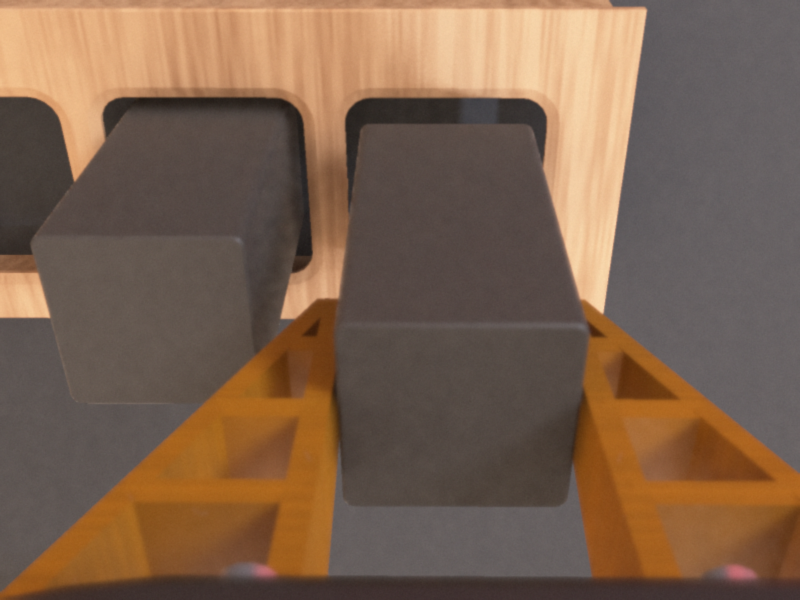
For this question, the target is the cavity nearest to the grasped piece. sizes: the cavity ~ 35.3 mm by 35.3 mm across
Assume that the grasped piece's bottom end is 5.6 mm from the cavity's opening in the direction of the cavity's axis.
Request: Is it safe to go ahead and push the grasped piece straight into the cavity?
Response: Yes. It's lined up and straight, so slide it straight in.

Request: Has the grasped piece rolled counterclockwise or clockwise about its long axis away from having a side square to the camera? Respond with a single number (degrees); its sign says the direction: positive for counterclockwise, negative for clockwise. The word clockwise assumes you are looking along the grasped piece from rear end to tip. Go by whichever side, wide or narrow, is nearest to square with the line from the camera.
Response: -4

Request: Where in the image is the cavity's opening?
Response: (444,193)

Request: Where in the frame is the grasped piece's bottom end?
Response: (445,201)

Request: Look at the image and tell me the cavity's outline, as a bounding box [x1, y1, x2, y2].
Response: [342, 99, 550, 277]

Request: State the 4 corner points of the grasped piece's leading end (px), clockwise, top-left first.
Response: (360,122), (533,123), (521,271), (365,271)

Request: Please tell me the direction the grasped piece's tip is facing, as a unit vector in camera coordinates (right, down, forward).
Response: [0.01, -0.55, 0.83]

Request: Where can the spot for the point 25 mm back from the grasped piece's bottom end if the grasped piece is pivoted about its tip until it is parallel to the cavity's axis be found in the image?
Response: (449,275)

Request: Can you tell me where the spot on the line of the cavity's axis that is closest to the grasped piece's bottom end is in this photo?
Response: (445,207)

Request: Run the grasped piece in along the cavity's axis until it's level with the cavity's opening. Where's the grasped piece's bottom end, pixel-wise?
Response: (444,187)
